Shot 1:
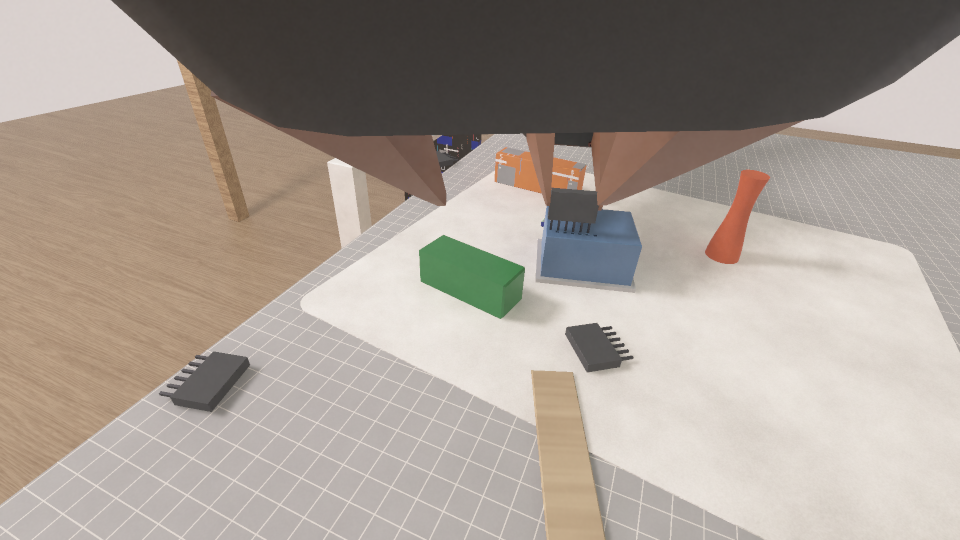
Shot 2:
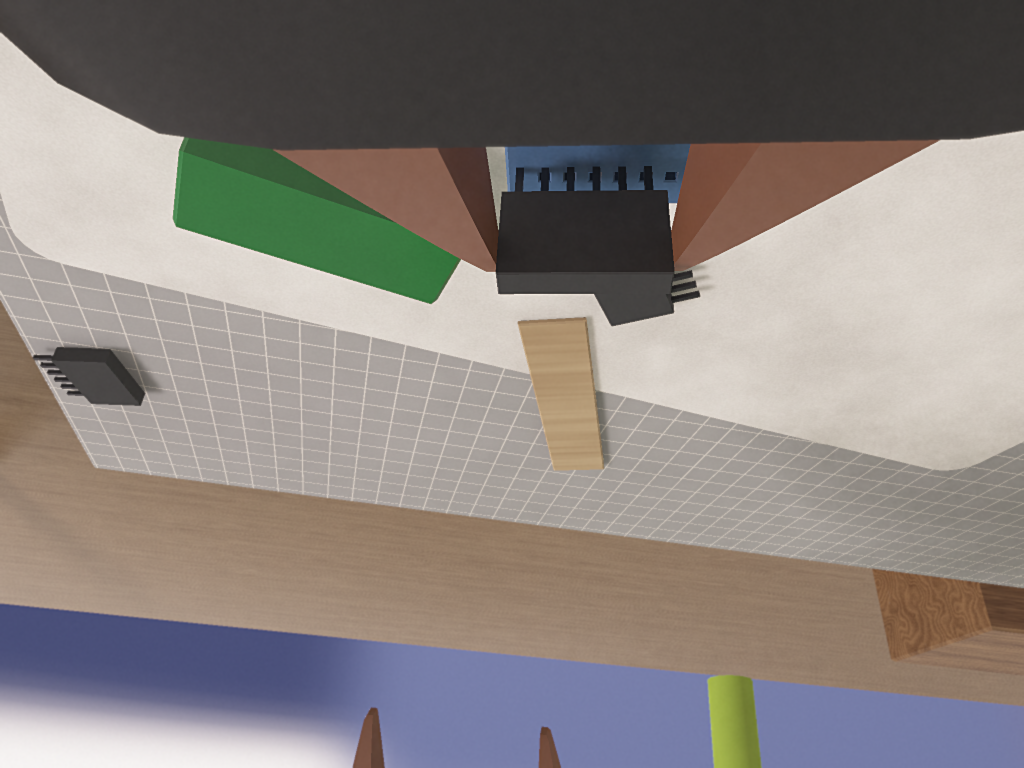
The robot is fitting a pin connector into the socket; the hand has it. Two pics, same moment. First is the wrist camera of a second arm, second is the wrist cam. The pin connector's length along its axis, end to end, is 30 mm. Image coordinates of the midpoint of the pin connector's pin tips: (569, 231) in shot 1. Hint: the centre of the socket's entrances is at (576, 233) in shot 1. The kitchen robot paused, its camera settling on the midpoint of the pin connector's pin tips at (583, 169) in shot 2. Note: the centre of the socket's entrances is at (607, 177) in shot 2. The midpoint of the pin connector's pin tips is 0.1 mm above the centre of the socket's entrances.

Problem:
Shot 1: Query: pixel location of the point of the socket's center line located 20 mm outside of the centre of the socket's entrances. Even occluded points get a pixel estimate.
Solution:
(581, 207)
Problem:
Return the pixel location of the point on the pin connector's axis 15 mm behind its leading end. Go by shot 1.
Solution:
(572, 211)
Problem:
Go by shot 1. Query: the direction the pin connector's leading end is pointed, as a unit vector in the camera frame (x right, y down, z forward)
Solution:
[-0.04, 0.82, 0.57]
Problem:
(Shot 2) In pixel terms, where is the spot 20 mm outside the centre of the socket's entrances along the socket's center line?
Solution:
(609, 251)
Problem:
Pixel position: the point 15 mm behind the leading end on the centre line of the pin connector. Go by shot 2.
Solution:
(583, 224)
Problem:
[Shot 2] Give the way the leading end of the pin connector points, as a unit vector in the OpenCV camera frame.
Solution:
[0.05, -0.85, 0.53]
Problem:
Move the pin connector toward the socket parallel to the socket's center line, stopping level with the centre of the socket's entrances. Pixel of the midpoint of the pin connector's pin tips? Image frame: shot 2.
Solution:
(583, 169)
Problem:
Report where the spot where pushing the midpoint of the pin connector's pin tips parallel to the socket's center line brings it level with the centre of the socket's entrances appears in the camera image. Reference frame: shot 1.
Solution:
(569, 231)
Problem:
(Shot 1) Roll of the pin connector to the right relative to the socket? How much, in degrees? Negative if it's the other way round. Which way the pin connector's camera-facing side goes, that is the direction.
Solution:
+1
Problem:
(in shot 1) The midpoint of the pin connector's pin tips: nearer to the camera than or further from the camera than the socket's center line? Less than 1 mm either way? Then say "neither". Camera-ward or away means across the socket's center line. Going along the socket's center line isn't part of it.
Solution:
further
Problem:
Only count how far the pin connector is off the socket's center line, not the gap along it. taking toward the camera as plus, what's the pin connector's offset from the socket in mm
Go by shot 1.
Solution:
-2 mm
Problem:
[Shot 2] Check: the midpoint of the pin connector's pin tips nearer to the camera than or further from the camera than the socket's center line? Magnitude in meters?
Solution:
0.002 m nearer
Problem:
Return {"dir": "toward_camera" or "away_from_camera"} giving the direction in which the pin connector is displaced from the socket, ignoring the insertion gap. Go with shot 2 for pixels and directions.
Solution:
{"dir": "toward_camera"}
